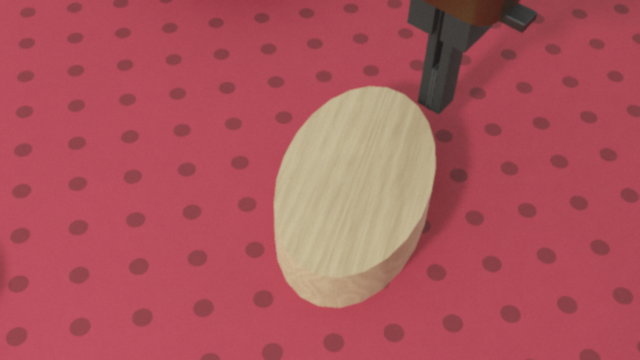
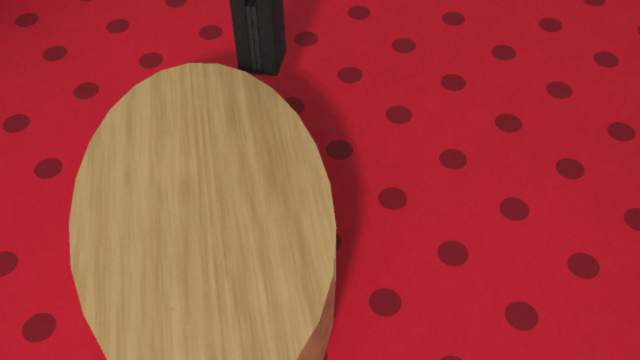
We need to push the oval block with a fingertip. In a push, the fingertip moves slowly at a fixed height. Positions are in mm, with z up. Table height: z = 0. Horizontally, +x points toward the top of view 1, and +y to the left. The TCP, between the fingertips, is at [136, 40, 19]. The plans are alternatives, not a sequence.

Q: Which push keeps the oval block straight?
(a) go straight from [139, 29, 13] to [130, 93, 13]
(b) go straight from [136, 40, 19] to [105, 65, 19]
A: (b)
